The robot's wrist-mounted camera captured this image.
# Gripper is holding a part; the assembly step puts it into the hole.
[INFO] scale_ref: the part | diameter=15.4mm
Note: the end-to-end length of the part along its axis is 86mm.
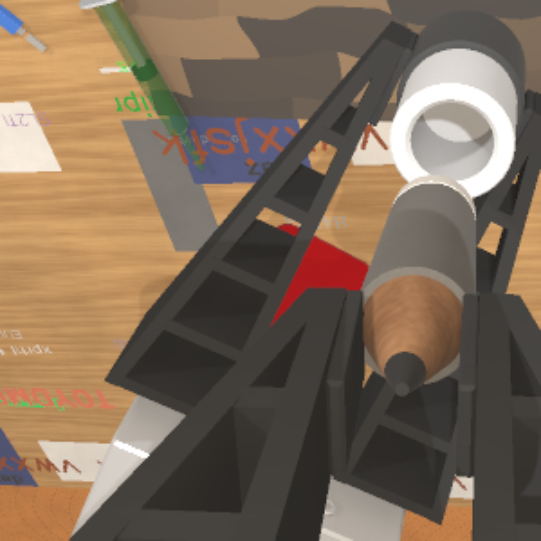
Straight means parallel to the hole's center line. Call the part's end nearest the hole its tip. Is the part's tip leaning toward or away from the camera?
It's leaning away from the camera.

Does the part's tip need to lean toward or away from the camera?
It needs to lean toward the camera.

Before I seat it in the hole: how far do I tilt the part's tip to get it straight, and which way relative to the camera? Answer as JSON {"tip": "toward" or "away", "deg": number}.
{"tip": "toward", "deg": 13}

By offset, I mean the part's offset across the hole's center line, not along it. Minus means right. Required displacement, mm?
-0.7 mm

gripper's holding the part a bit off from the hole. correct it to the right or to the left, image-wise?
to the right

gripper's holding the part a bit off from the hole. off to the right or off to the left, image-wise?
to the left

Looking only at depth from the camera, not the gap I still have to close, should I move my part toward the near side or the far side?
Toward the near side.
